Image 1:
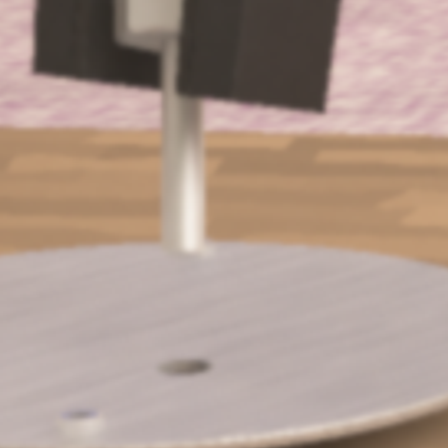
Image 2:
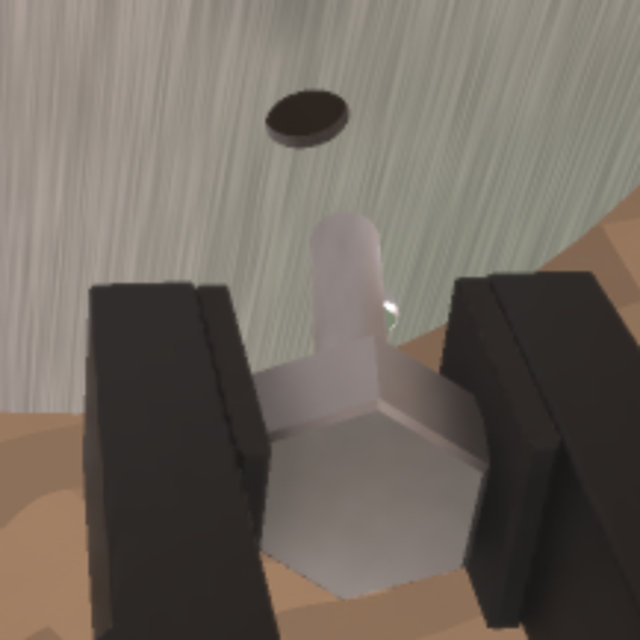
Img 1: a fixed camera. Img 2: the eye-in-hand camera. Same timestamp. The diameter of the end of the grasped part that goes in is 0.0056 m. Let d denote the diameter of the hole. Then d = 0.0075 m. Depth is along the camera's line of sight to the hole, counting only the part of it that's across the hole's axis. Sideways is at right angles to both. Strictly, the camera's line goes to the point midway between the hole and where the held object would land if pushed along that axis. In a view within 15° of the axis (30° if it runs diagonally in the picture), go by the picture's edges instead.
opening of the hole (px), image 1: (184, 367)
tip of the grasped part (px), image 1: (183, 255)
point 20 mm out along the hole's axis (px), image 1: (173, 216)
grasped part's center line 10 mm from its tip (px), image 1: (183, 177)
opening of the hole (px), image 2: (307, 119)
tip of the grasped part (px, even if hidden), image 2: (344, 236)
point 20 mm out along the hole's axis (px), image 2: (347, 287)
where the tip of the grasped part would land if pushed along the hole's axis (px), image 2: (314, 114)
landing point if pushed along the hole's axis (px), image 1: (191, 366)
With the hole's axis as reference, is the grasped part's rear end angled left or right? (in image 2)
left
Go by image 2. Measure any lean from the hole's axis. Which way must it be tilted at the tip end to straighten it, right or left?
left
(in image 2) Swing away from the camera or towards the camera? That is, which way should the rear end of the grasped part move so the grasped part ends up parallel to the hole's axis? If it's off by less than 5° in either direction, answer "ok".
away
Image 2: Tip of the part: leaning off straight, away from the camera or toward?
Away
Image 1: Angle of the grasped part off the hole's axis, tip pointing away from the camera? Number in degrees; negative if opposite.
-18
